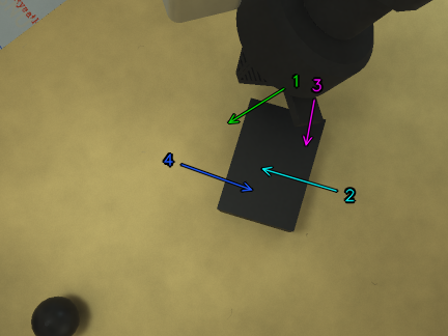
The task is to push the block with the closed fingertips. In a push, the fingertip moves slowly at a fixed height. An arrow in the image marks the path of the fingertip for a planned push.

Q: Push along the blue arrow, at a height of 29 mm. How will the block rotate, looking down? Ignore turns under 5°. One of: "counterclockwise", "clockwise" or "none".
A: counterclockwise

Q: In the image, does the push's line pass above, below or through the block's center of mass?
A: Below it

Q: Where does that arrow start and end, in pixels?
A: From (181, 164) to (251, 189)
